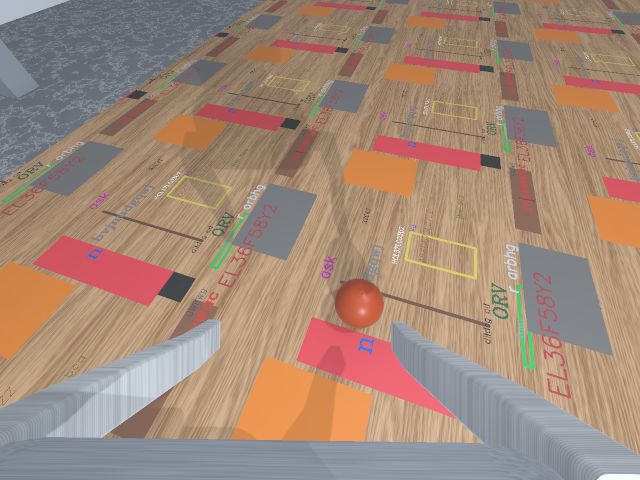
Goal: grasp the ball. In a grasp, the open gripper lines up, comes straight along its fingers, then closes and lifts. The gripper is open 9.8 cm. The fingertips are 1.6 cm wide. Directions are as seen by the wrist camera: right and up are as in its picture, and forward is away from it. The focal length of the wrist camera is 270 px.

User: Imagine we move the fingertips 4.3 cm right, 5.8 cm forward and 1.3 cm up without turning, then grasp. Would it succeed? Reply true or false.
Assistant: true

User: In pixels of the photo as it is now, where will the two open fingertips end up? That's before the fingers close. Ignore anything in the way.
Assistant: (301, 291) and (426, 292)

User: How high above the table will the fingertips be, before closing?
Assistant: 2.7 cm

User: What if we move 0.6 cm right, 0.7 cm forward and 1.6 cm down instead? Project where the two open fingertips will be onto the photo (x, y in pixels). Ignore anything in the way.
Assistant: (234, 356) and (397, 358)

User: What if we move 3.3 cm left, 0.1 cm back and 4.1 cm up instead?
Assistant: (161, 263) and (333, 264)

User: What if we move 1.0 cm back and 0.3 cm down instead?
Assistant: (213, 346) and (396, 348)
